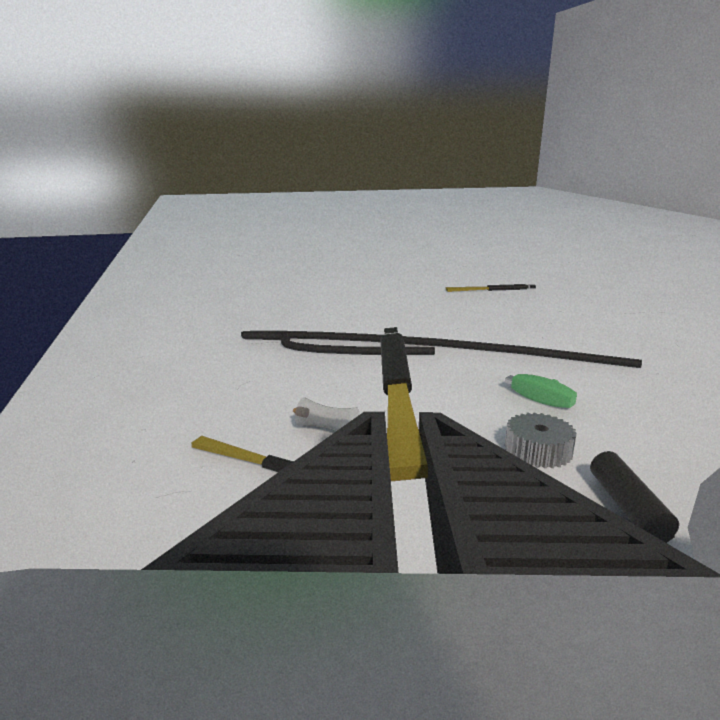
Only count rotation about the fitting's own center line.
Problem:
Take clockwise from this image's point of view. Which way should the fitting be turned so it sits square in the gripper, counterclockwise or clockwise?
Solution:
Clockwise

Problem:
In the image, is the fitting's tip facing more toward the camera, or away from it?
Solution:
Away

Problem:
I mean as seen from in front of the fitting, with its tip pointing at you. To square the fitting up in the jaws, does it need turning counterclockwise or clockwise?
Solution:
Counterclockwise
